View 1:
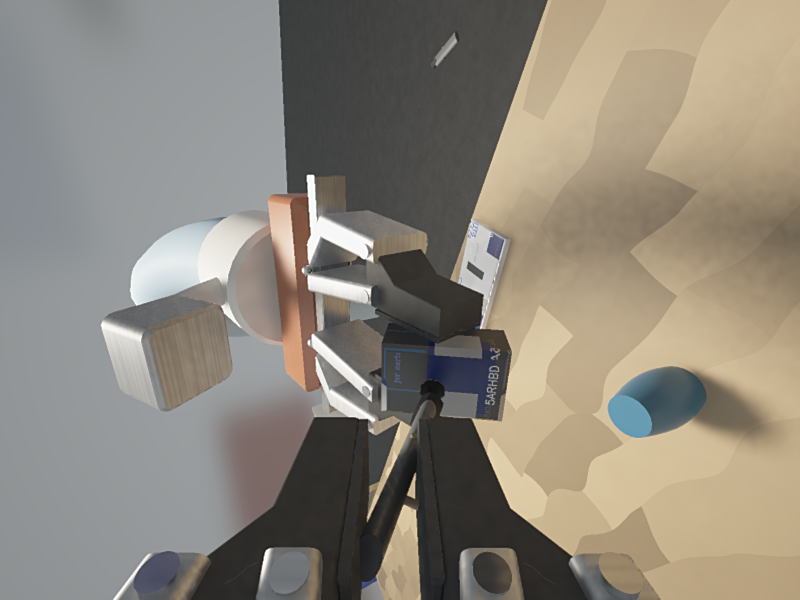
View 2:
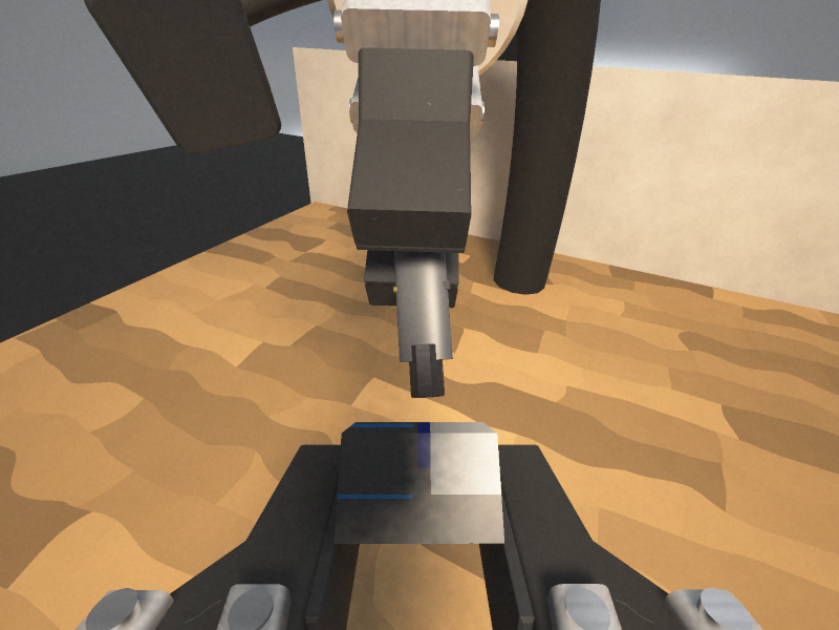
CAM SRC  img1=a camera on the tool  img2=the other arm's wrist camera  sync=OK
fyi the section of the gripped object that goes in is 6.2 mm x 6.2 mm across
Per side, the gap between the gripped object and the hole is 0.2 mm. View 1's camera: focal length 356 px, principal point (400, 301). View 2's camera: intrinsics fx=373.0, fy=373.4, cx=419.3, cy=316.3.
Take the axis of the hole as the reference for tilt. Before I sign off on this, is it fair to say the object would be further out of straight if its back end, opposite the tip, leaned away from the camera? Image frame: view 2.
No
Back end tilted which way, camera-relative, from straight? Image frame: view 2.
Toward the camera.
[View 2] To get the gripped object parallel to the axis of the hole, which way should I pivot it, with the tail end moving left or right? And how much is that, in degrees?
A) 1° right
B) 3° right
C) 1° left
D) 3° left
B
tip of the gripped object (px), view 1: (431, 402)
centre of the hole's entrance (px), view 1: (432, 390)
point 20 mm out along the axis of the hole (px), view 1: (430, 440)
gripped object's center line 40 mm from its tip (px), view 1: (379, 528)
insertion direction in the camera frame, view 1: [0.11, -0.34, 0.93]
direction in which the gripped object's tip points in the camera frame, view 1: [0.30, -0.27, 0.91]
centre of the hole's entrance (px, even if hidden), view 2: (428, 427)
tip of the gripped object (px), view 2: (428, 396)
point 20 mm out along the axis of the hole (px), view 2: (427, 326)
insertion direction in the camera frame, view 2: [0.00, 0.94, -0.34]
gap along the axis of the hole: 5.7 mm
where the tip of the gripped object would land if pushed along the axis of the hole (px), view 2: (428, 427)
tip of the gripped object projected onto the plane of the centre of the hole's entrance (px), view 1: (432, 390)
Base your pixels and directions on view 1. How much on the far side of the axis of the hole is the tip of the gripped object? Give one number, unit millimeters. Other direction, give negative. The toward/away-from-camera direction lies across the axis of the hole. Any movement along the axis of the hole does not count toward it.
0.0
